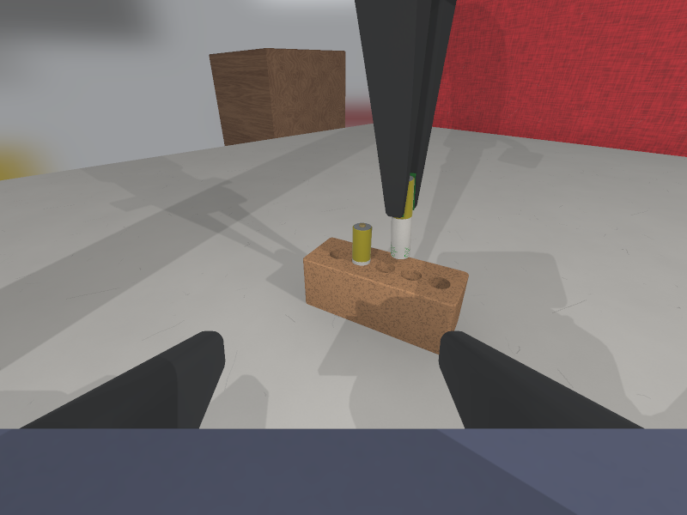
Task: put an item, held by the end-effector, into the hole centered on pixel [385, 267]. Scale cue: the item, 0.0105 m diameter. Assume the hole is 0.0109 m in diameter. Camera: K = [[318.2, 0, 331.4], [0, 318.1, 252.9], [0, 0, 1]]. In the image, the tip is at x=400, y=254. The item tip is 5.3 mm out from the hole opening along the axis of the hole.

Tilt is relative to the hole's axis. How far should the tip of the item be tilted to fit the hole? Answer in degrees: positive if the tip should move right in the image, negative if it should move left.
-3°
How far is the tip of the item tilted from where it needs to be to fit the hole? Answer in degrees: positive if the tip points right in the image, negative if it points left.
+3°
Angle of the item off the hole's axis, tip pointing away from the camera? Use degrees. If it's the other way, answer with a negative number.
+4
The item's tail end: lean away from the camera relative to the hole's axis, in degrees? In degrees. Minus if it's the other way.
-4
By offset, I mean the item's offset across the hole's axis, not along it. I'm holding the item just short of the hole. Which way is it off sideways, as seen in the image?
Right.
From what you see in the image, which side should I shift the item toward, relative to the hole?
The left
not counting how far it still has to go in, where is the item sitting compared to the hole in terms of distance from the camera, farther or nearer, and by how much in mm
farther, 6.4 mm
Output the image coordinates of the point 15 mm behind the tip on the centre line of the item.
x=401, y=230
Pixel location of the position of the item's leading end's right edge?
x=409, y=255
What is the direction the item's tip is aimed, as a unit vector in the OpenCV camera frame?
[0.08, 0.84, 0.54]
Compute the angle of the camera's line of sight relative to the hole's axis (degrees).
58
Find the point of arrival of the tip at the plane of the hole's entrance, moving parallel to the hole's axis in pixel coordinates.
x=399, y=262
